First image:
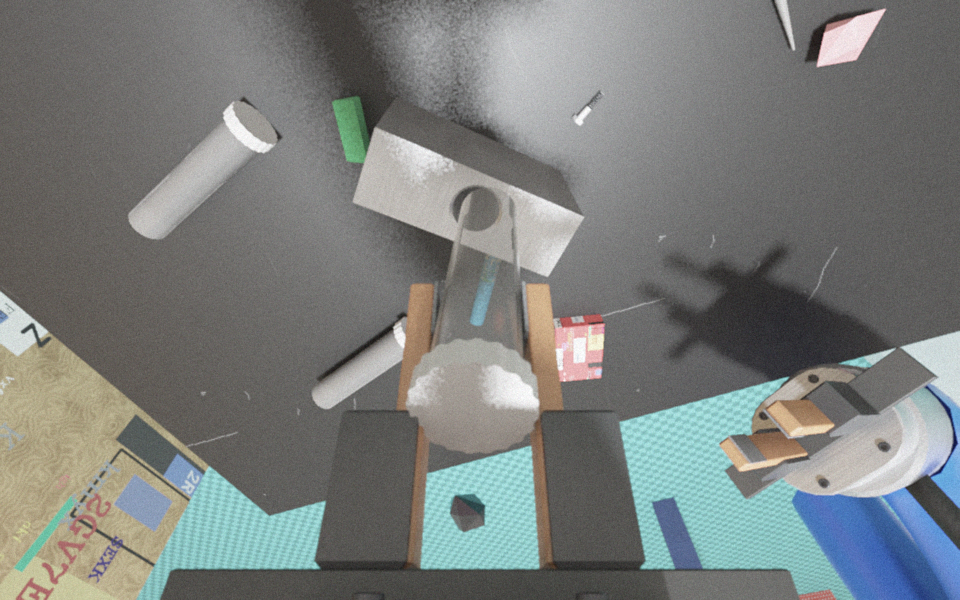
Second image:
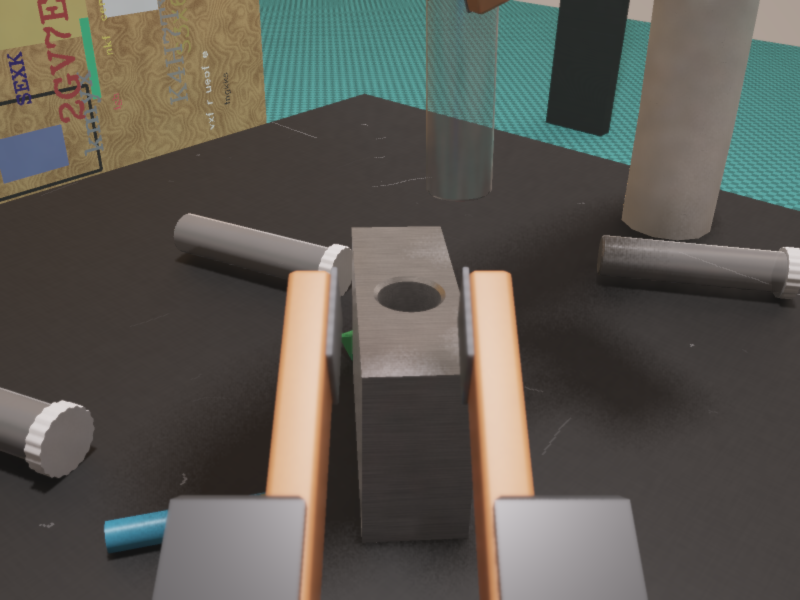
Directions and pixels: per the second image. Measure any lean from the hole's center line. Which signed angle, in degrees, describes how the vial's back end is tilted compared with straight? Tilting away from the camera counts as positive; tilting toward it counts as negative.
+3°
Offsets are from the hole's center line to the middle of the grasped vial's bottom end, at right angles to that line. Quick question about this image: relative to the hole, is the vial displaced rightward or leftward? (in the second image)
It's displaced rightward.
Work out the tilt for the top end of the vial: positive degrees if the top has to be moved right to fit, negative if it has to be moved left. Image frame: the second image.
+2°
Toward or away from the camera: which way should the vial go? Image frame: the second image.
Toward the camera
